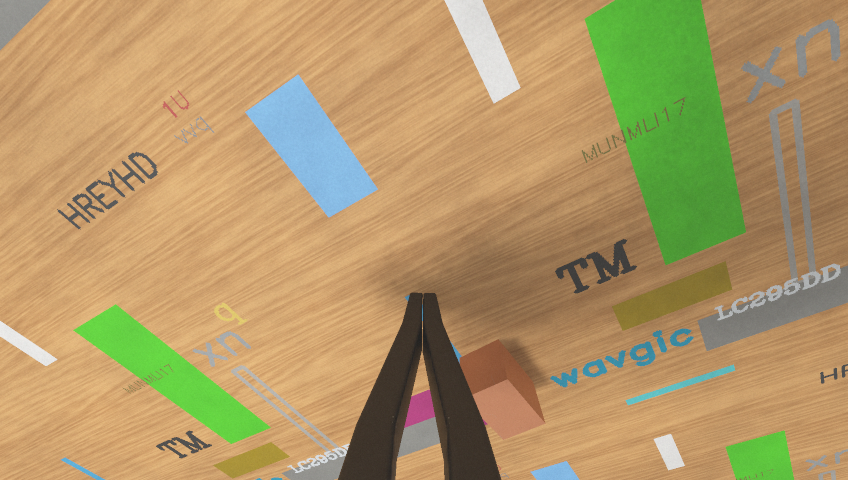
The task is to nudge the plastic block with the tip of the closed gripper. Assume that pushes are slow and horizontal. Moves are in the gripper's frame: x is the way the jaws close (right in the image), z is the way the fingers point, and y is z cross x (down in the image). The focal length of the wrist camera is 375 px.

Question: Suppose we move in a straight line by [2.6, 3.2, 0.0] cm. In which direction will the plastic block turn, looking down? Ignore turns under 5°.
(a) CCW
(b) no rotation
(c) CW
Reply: b

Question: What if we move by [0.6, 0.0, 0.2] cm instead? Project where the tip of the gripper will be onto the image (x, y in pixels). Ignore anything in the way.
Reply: [437, 306]

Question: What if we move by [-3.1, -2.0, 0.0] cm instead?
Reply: [337, 263]

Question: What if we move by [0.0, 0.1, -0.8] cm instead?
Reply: [422, 325]
